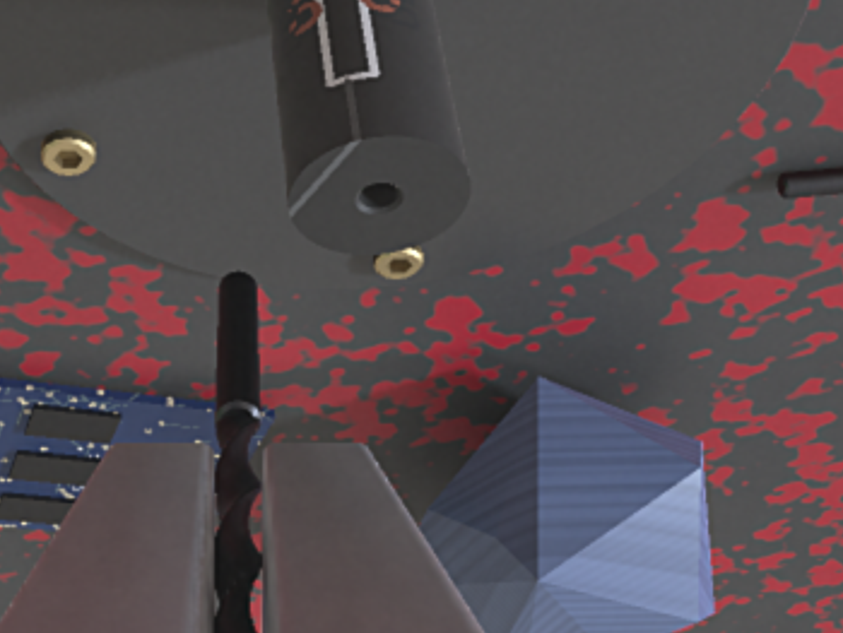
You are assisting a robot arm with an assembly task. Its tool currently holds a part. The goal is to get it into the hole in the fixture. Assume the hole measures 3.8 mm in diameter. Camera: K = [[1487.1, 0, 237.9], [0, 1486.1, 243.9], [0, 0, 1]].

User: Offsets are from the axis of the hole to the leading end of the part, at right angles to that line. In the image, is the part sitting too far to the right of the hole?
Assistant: No
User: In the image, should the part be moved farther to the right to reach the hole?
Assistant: Yes
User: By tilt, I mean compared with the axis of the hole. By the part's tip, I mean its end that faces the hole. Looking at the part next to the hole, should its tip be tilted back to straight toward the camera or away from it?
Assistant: Its tip should be tilted back toward the camera.
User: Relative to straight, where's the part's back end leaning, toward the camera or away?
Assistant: It's leaning toward the camera.
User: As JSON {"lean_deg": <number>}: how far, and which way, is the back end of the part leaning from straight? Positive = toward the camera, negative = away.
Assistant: {"lean_deg": 27.6}
